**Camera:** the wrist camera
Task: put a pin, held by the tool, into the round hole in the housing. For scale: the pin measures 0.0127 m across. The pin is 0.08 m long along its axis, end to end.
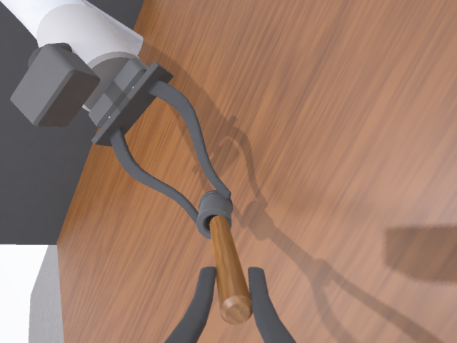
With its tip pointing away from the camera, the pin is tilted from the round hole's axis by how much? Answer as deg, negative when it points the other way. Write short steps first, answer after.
Tip at (218, 223)
50 mm back along its center line: (227, 265)
If it were straight, that would be at (215, 274)
The difference has a component of 8.4 px towards the camera
At about 1.71 px/mm, that's 8.4 / 1.71 = 4.9 mm
Its rear end leans asin(4.9 / 50) = 6° that way, so its tip points away from the camera
=> +6

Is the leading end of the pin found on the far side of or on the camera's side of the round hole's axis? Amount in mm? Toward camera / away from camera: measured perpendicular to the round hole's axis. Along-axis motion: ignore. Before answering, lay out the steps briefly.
Tip at (218, 223), round hole at (214, 224)
Gap along the axis ≈ 1.3 mm
Pushed straight in, it lands at (218, 222)
Its miss has a component of 2.7 px towards the camera
Scale that way ≈ 1.28 px/mm
Offset = 2.7 / 1.28 = 2.1 mm
=> camera's side, 2.1 mm

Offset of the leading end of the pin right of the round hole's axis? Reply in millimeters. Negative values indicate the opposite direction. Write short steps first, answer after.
Tip at (218, 223), round hole at (214, 224)
Gap along the axis ≈ 1.3 mm
Pushed straight in, it lands at (218, 222)
Its miss has a component of 4.5 px right
Scale that way ≈ 1.43 px/mm
Offset = 4.5 / 1.43 = 3.1 mm
=> +3.1
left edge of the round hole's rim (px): (204, 223)
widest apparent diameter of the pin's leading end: 13 px
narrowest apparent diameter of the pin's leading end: 12 px
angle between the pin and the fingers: 9°
